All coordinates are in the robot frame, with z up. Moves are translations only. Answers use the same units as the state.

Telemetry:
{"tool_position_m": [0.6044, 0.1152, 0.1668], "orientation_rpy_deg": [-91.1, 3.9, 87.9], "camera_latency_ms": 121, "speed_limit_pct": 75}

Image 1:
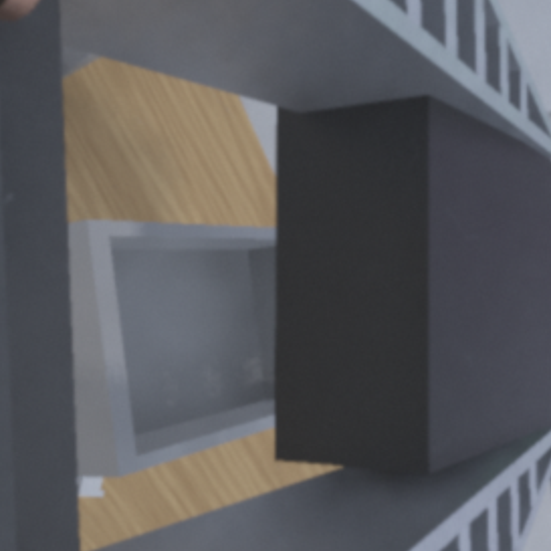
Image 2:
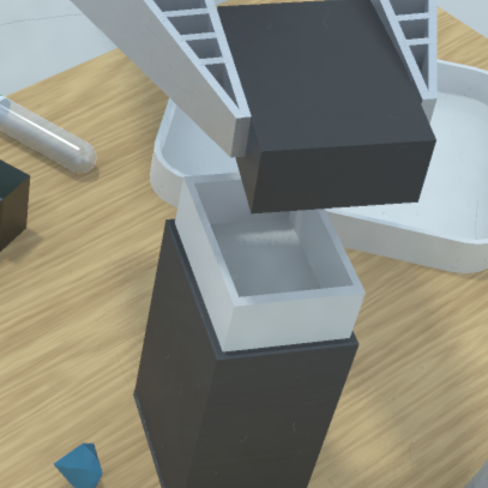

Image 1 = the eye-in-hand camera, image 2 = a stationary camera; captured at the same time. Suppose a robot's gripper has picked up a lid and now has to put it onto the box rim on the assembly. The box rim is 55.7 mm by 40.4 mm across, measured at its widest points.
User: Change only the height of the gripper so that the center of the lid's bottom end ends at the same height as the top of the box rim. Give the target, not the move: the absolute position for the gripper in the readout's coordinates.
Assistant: [0.6044, 0.1152, 0.1289]
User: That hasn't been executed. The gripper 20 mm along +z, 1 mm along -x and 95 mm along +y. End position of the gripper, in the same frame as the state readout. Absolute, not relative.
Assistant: [0.6034, 0.2102, 0.1868]
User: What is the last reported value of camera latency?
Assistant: 121 ms
